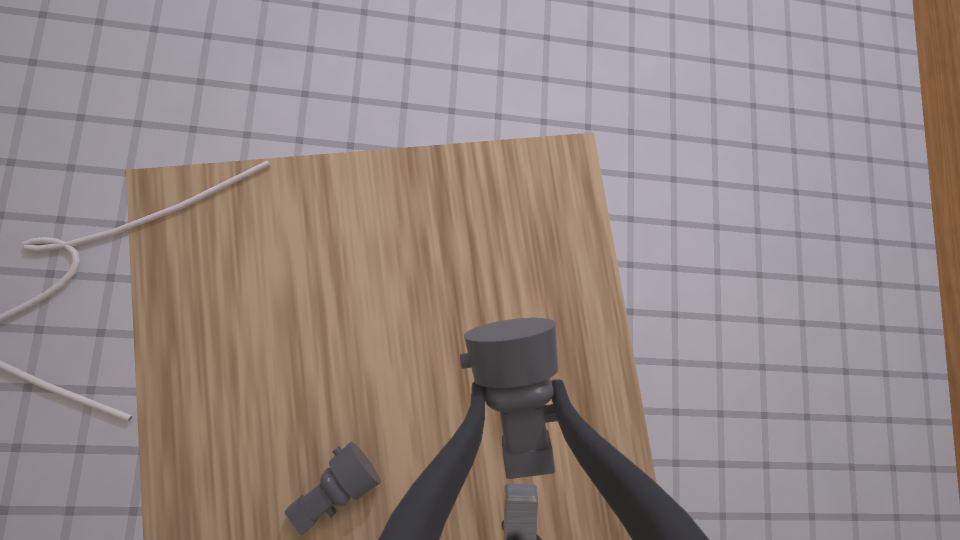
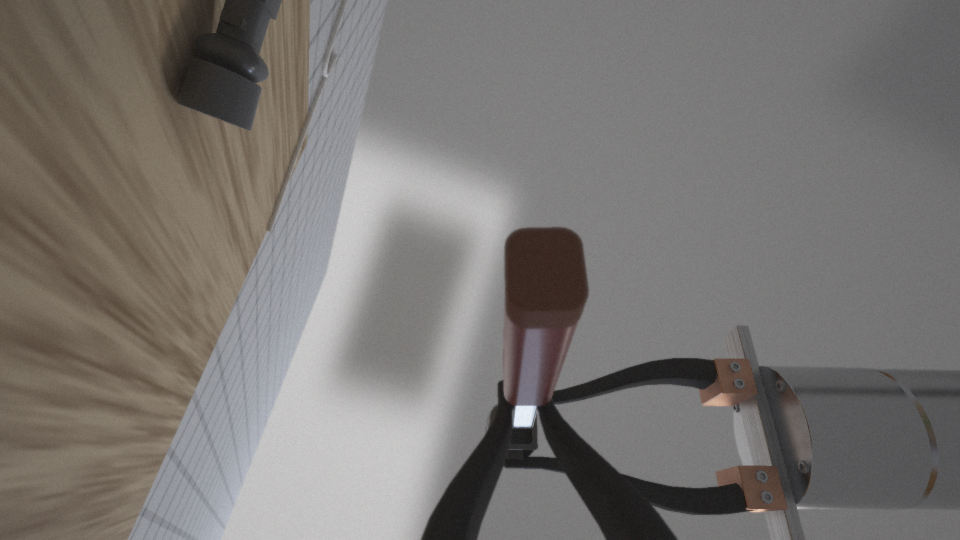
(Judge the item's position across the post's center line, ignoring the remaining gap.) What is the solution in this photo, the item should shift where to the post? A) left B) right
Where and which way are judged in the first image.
A
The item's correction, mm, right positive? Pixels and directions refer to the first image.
-2.8 mm
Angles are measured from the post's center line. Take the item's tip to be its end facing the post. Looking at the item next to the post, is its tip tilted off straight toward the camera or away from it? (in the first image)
Its tip is tilted off toward the camera.
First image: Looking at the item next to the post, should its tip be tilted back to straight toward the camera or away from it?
Its tip should be tilted back away from the camera.
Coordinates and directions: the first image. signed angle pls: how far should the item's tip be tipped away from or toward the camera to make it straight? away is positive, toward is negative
+3°
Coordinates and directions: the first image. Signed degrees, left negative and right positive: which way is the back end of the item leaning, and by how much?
-10°
